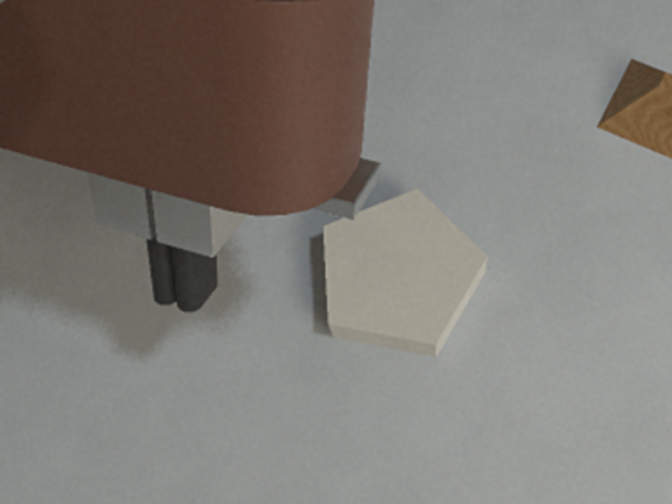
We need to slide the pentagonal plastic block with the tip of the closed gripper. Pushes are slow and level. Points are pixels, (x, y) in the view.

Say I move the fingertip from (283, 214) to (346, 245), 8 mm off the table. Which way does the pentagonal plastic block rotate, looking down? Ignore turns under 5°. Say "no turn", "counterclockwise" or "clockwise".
no turn
